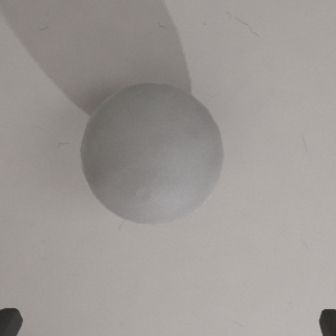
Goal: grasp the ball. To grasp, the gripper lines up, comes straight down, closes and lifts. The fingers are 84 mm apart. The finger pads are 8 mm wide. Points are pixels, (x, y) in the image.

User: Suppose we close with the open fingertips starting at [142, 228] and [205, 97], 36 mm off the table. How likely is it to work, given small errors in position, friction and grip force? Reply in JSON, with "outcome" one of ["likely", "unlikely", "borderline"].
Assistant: {"outcome": "likely"}
